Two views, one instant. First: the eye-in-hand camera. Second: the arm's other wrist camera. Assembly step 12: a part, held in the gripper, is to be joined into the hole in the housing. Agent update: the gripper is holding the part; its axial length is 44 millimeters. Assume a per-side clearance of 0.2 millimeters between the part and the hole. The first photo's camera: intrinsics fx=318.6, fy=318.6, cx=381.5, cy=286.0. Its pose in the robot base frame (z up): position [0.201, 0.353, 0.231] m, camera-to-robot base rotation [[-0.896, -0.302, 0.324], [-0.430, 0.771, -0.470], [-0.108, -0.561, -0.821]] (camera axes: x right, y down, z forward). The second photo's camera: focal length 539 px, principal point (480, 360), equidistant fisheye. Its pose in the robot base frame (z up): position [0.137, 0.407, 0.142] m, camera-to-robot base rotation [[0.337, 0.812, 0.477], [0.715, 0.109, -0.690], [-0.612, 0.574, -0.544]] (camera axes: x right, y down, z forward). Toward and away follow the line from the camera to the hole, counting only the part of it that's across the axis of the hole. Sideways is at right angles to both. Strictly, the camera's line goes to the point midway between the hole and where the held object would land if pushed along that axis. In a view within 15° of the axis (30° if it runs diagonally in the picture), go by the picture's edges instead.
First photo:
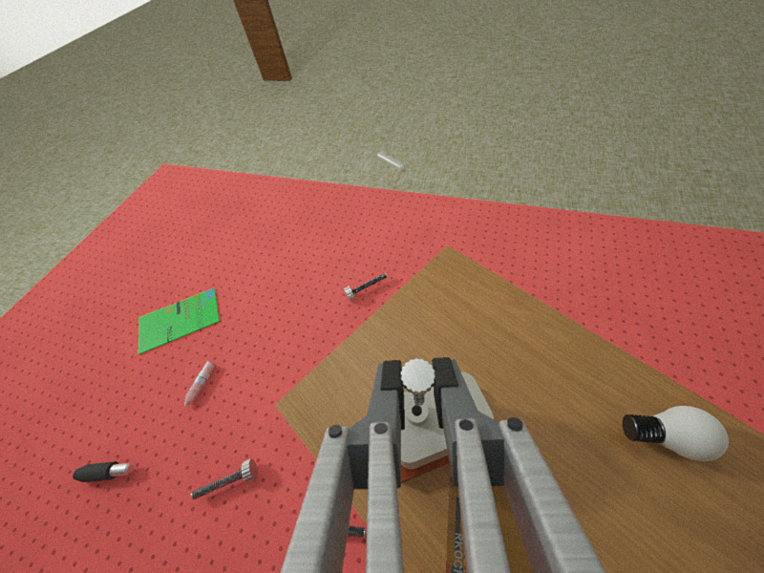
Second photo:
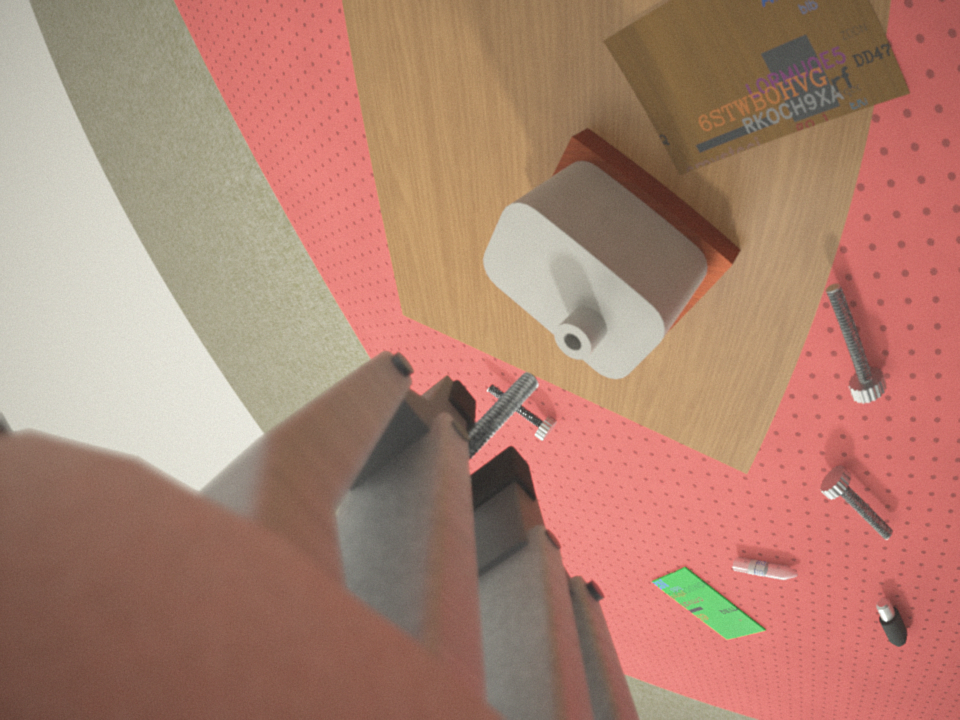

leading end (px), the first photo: (419, 400)
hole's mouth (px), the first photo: (416, 410)
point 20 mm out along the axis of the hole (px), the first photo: (416, 401)
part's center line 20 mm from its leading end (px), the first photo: (418, 390)
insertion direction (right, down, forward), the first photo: [0.11, 0.56, 0.82]
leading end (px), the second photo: (530, 379)
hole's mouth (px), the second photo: (572, 342)
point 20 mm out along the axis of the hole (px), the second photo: (537, 380)
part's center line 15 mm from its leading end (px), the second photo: (500, 412)
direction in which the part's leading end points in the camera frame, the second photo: [0.60, -0.57, 0.56]
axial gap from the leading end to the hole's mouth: 22 mm
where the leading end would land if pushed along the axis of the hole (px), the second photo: (569, 338)
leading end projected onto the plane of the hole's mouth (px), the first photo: (419, 410)
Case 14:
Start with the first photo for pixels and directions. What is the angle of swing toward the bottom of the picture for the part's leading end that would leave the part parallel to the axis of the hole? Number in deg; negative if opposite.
+1
